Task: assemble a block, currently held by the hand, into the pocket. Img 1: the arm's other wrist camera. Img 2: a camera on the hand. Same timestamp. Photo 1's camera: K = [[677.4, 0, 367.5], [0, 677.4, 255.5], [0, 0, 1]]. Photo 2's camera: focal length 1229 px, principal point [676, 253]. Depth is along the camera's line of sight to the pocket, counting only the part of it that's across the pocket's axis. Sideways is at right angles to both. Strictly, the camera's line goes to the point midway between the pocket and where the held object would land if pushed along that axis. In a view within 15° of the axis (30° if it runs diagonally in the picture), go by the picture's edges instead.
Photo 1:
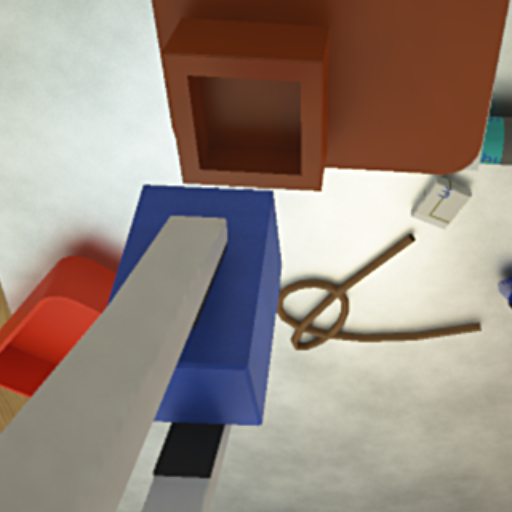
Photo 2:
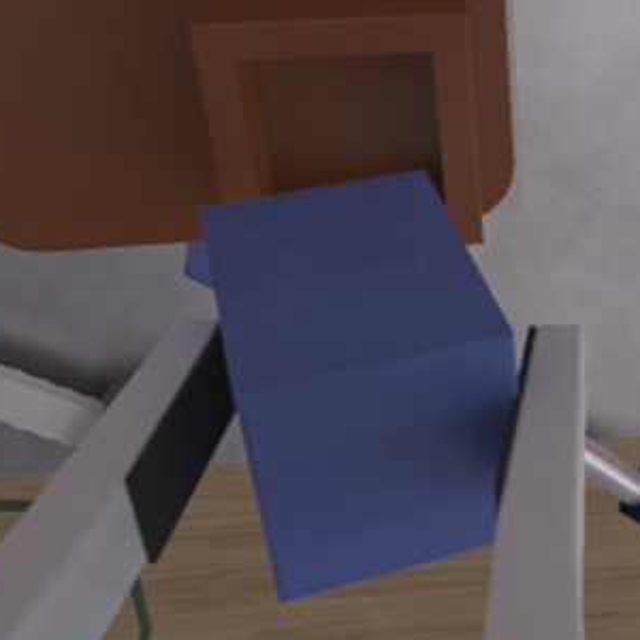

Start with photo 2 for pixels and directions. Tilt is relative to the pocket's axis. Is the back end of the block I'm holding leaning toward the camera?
Yes.
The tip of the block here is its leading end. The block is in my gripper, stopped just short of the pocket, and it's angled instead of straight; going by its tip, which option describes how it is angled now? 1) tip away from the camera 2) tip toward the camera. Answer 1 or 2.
1
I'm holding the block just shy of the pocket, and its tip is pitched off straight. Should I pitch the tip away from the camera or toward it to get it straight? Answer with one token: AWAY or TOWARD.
TOWARD
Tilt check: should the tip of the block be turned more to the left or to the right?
right
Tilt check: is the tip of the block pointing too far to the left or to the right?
left
